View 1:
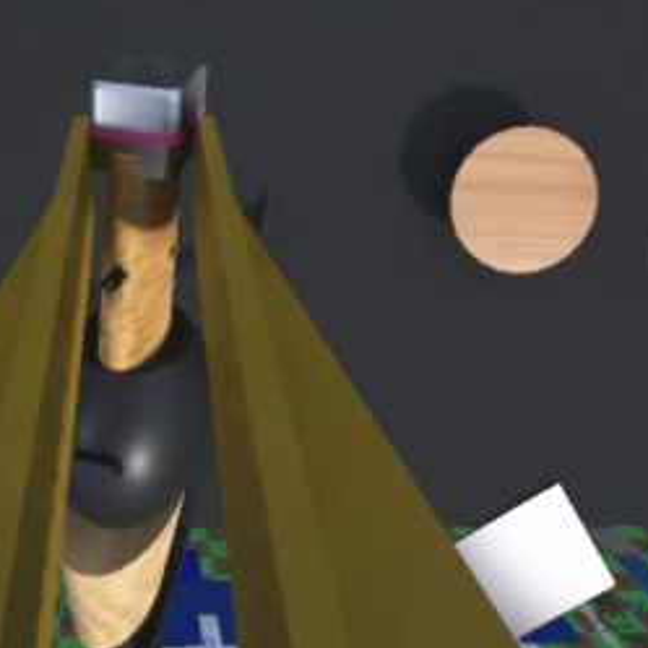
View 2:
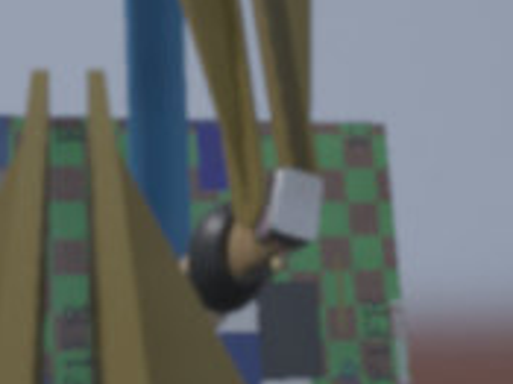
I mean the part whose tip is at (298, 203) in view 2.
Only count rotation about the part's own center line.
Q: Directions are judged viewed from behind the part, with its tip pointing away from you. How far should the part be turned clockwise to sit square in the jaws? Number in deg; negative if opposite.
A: 16

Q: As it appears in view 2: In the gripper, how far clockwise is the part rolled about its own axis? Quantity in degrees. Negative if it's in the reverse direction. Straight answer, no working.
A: 16
